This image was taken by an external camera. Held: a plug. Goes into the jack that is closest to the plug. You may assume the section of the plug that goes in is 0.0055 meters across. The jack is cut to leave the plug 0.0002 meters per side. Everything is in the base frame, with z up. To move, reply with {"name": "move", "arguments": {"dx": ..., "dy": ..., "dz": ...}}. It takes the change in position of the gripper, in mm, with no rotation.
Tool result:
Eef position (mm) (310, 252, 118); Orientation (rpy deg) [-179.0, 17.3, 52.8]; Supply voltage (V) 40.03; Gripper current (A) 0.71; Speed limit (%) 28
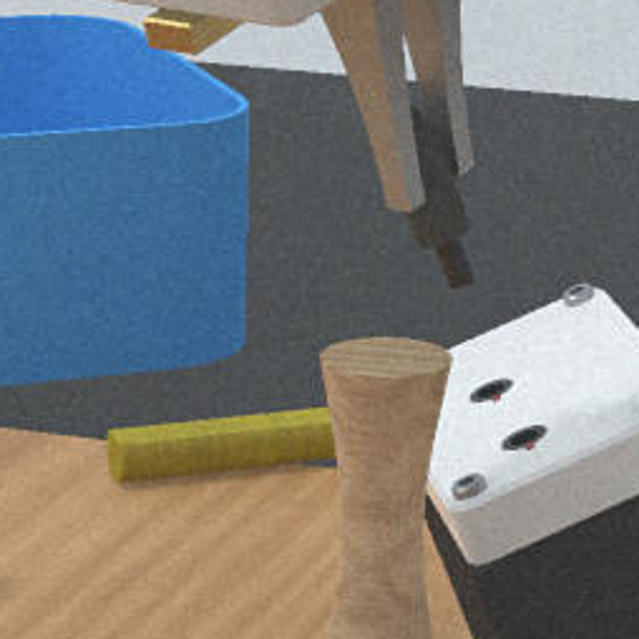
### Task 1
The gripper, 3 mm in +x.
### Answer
{"name": "move", "arguments": {"dx": 3, "dy": 0, "dz": 0}}
